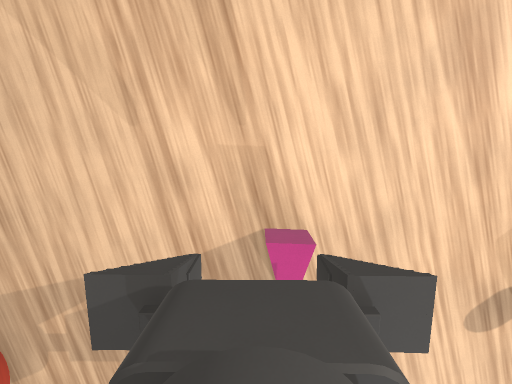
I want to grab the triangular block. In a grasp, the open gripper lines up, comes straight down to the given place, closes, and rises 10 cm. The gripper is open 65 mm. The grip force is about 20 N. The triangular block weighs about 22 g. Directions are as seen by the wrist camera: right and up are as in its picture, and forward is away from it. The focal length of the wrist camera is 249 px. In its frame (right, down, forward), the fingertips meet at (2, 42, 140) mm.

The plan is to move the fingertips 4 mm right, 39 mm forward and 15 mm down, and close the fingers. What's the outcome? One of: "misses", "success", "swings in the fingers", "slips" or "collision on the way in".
success

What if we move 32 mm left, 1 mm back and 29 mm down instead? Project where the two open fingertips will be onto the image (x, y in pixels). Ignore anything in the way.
(144, 318) and (259, 319)

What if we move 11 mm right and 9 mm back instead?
(217, 271) and (340, 271)

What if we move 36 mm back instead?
(182, 291) and (337, 292)
